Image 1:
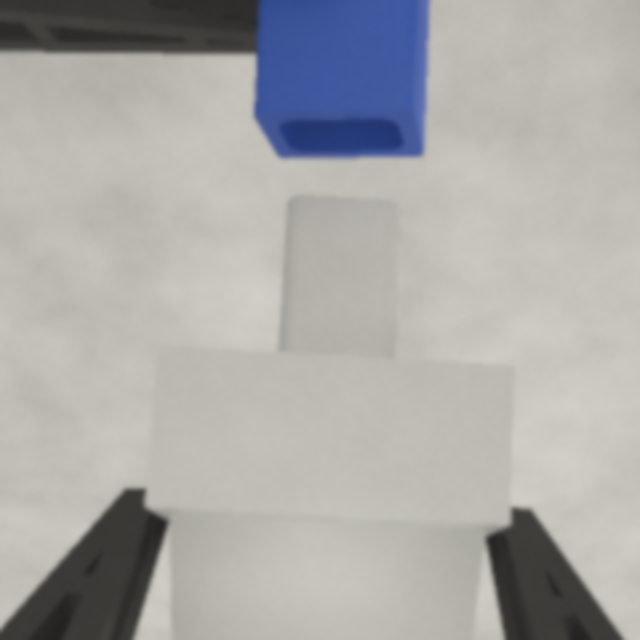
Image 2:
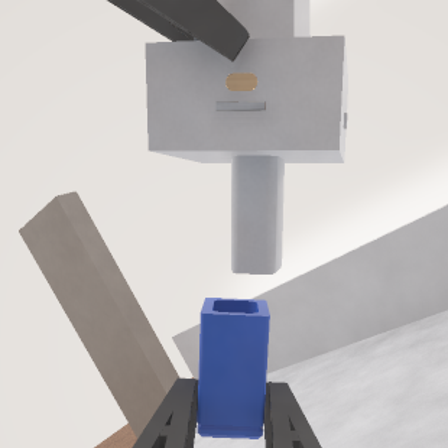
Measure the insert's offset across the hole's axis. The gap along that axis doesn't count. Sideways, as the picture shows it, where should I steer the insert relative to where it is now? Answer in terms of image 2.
Further left

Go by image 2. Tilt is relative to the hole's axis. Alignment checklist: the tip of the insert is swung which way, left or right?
right

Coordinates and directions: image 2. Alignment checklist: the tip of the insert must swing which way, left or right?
left
